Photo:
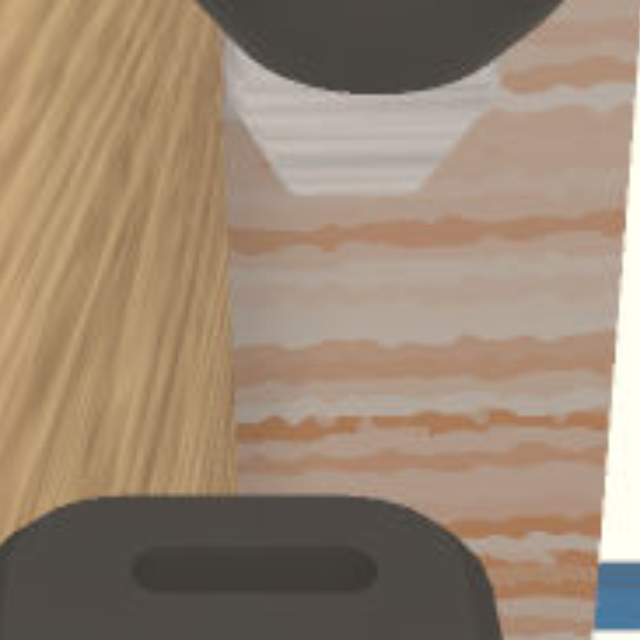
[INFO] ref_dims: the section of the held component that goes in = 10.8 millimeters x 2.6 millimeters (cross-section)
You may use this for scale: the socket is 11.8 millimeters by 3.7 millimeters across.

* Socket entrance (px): (253, 569)
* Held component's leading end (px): (353, 184)
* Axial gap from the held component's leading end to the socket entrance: 1.83 cm
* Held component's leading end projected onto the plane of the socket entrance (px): (323, 542)

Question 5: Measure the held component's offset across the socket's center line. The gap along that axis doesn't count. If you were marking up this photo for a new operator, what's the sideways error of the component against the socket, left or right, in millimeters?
Right, 3.3 mm

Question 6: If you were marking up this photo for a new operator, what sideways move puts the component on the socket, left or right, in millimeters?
Left, 3.3 mm

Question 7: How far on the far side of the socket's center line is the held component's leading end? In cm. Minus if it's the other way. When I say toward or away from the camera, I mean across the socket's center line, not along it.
0.24

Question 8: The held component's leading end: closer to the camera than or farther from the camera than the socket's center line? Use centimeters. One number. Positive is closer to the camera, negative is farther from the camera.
-0.24

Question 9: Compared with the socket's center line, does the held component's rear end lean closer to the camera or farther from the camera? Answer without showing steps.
Closer

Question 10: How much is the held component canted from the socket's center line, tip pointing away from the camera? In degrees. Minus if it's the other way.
7

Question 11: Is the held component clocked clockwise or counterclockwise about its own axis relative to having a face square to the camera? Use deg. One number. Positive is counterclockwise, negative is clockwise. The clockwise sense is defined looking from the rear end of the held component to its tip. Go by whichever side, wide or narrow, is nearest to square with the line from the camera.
8
